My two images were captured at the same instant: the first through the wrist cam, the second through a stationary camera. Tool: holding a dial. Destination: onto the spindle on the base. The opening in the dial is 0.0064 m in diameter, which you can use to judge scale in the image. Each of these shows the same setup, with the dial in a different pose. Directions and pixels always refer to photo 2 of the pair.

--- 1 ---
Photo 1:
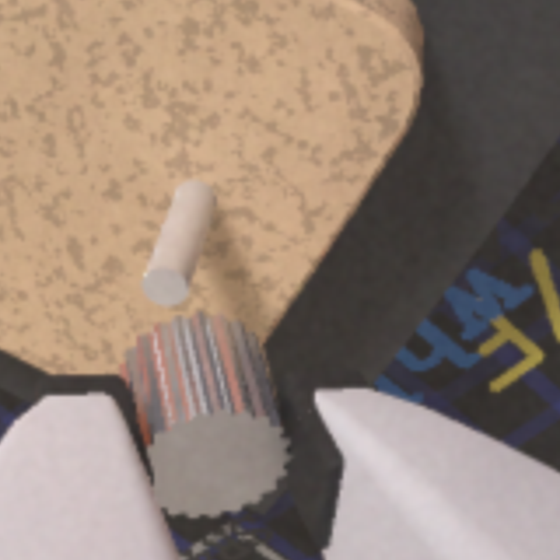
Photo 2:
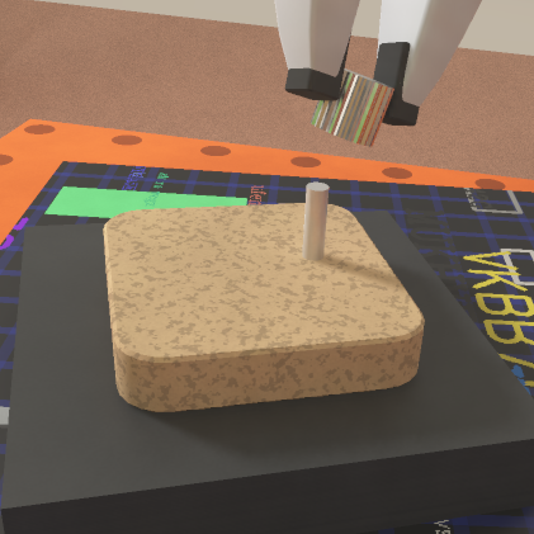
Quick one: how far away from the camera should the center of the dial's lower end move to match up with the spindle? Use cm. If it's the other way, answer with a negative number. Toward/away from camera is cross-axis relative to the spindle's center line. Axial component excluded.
-0.4
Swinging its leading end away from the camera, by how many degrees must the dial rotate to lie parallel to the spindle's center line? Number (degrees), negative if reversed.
+12.4
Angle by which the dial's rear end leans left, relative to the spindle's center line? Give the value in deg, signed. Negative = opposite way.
-16.2
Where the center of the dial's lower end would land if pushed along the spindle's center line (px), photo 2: (337, 183)
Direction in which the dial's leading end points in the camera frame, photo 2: [-0.36, 0.90, 0.27]
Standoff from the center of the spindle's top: 1.4 cm

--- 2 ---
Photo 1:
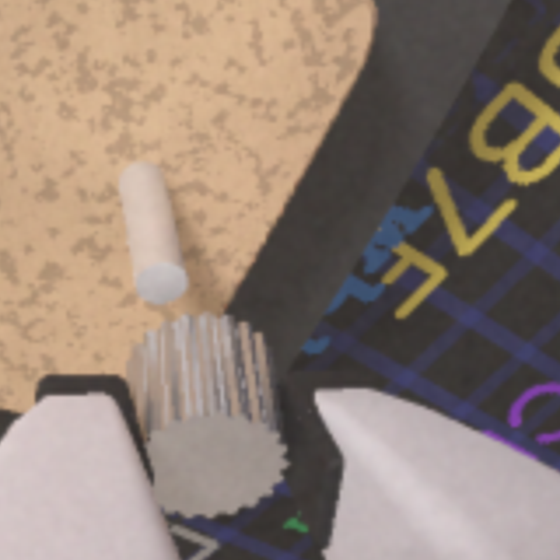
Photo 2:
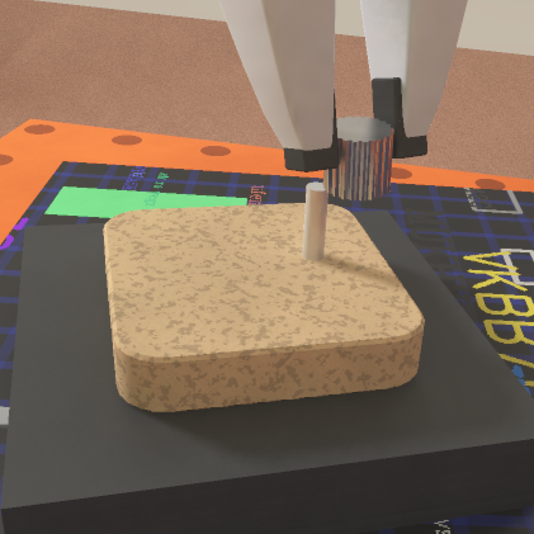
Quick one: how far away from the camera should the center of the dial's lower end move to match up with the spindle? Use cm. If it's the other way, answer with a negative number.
+0.5
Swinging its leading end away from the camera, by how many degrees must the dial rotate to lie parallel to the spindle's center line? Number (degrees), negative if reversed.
-3.2
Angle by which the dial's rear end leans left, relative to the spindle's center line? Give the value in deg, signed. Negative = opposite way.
+2.6
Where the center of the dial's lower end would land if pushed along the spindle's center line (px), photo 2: (355, 197)
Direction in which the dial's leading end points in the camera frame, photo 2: [-0.03, 0.84, 0.53]
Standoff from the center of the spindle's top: 0.3 cm

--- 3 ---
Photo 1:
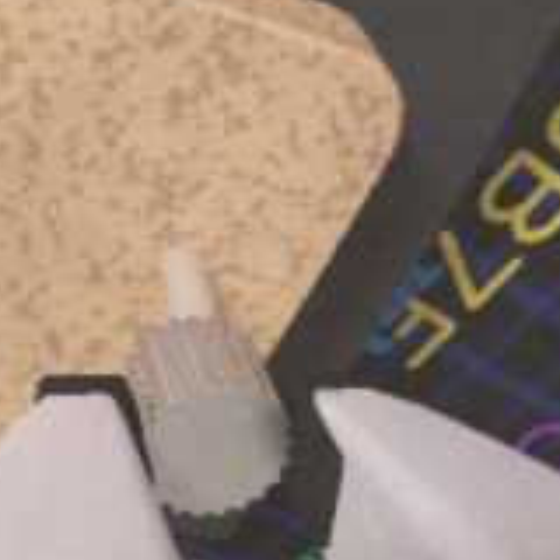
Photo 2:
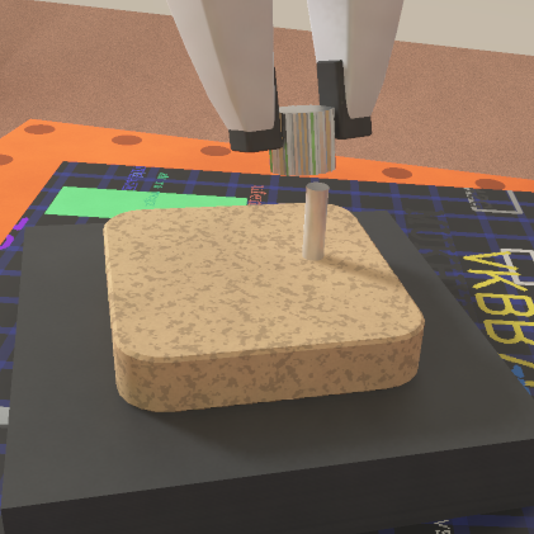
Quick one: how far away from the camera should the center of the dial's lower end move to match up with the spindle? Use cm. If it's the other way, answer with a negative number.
0.0
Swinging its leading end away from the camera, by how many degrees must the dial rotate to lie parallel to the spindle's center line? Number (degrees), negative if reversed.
+10.4
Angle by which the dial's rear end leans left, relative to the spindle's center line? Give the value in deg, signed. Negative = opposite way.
+6.1
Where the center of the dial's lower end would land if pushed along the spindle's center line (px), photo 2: (302, 184)
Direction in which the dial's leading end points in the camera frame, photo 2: [0.03, 0.95, 0.32]
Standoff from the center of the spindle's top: 0.4 cm
